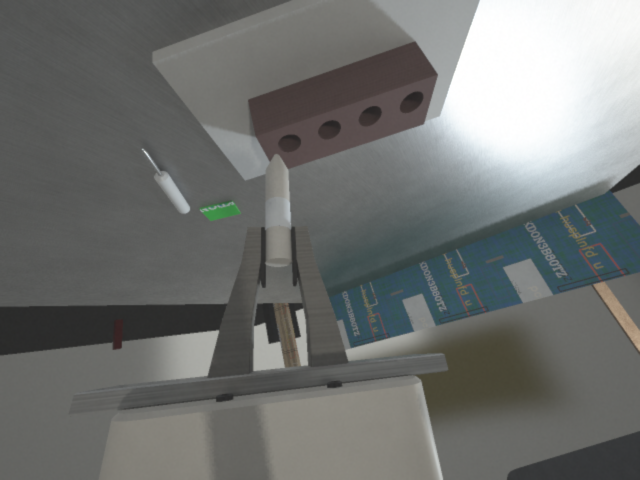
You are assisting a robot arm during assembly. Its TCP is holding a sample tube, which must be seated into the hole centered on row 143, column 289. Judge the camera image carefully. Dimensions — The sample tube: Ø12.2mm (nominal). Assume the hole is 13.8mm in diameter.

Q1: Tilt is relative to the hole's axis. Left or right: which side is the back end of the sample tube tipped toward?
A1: Left
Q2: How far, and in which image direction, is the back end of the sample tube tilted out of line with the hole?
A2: 9.6° to the left
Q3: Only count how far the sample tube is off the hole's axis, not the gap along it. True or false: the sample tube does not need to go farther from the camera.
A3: False
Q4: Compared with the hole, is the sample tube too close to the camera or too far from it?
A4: Too close
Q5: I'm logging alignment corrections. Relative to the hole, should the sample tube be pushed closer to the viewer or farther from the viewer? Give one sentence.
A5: It should be pushed farther from the viewer.
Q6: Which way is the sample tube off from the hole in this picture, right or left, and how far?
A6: Left, 8.9 mm
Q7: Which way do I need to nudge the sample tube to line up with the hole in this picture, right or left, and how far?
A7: Right, 8.9 mm
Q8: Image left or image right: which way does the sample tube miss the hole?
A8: Image left
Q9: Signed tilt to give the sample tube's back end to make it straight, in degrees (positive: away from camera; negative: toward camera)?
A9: +1.8°
